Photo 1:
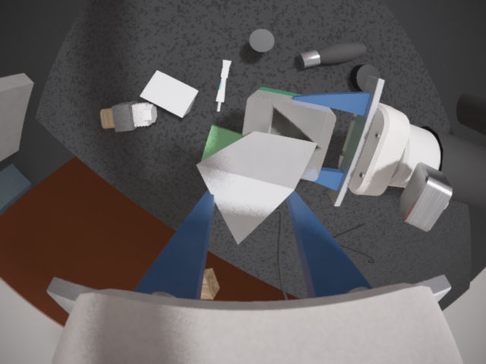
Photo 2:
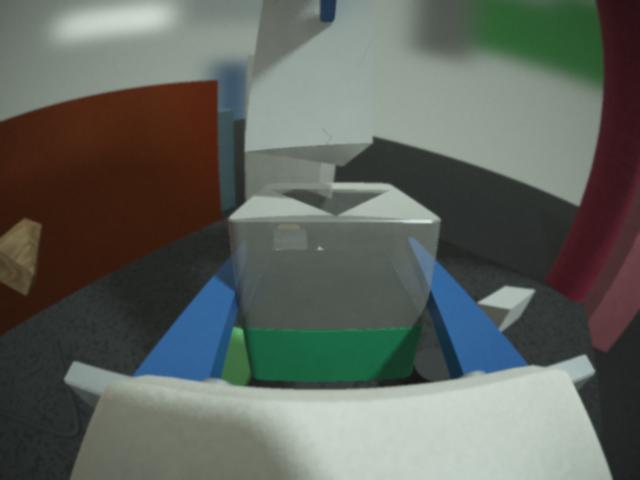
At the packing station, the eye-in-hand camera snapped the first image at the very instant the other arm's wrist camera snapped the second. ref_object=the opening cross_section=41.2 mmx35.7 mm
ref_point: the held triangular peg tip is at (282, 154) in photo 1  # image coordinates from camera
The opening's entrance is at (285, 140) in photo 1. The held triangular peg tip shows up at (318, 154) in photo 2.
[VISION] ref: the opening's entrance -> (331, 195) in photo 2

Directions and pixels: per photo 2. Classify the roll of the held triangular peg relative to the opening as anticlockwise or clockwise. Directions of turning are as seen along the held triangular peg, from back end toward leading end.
anticlockwise
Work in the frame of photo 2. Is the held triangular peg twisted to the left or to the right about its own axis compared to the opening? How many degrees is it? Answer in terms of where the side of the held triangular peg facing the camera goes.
right, 36 deg
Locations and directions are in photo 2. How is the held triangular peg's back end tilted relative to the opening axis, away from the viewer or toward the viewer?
away
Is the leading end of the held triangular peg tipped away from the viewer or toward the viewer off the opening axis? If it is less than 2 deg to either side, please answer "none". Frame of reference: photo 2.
toward
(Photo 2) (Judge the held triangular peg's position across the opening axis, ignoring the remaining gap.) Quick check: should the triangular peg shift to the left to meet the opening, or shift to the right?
It should shift to the right.
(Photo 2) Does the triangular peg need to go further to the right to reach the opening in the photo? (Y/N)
Y
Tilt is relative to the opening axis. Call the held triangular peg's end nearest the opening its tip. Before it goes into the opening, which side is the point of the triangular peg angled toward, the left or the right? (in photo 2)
It's angled toward the left.
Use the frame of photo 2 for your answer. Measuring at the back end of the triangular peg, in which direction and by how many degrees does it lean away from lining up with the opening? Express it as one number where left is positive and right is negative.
-2°
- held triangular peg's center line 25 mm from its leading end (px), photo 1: (269, 169)
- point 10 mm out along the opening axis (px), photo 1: (284, 146)
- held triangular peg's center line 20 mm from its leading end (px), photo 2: (321, 95)
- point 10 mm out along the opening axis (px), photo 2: (332, 164)
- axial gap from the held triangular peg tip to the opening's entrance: 0.0131 m
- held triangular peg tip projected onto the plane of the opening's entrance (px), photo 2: (318, 195)
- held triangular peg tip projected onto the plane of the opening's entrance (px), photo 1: (283, 146)
